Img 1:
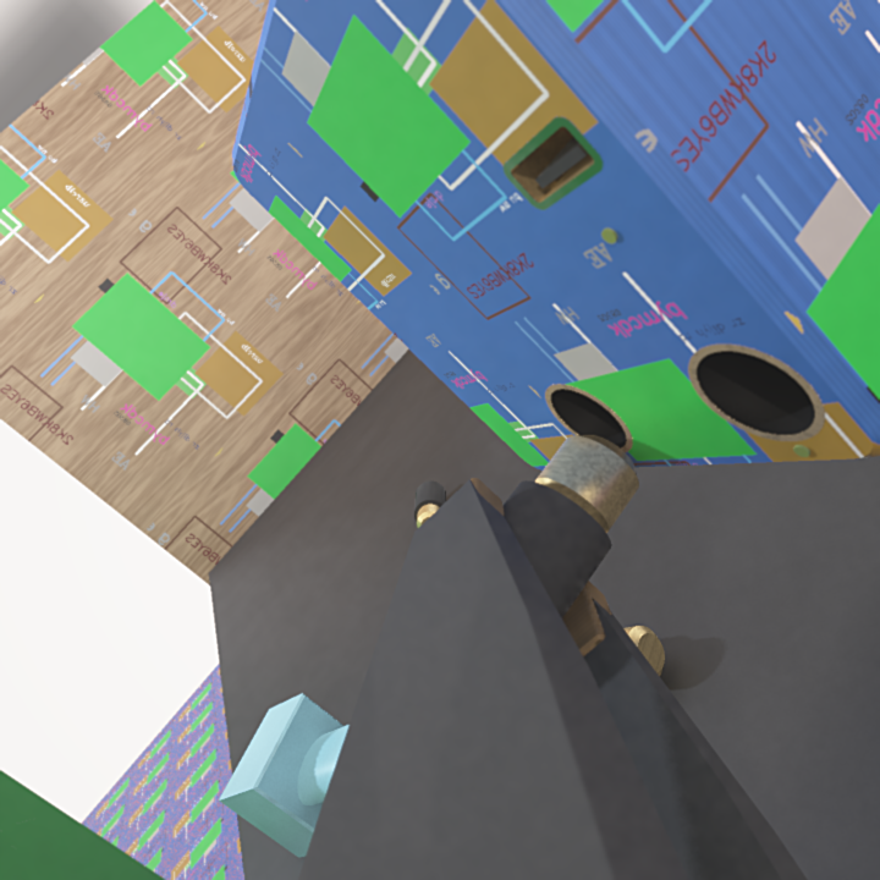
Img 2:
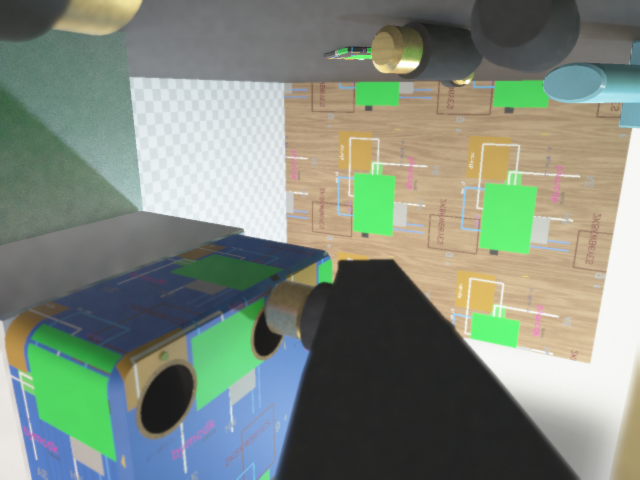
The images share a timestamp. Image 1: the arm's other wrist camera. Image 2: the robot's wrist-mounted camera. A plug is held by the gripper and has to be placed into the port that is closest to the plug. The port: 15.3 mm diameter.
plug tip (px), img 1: [608, 454]
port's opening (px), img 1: [587, 419]
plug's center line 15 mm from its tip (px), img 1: [560, 521]
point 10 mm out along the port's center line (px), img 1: [555, 463]
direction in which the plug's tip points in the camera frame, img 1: [0.61, -0.74, 0.28]
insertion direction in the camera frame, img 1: [0.61, -0.74, 0.28]
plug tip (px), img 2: [275, 304]
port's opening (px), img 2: [269, 329]
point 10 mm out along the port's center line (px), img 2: [299, 338]
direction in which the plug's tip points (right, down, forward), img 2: [-0.86, -0.14, 0.49]
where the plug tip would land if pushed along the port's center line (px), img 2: [271, 303]
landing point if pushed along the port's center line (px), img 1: [612, 449]
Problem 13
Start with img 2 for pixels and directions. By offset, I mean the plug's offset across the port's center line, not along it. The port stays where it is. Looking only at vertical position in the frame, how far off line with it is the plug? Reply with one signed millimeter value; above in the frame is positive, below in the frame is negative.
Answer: +7.1 mm
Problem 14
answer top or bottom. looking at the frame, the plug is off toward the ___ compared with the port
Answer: top
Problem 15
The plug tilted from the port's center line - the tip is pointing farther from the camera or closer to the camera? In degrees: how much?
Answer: 0 degrees
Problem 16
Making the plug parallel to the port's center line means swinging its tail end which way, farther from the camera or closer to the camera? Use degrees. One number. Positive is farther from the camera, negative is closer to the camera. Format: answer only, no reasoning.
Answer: 0
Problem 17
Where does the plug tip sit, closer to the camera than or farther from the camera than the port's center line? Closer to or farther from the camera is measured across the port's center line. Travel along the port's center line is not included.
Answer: closer
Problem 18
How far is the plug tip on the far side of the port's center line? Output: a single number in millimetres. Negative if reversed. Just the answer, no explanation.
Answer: -2.9
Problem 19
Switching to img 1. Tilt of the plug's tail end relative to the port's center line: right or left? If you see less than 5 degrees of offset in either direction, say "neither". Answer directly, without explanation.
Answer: neither
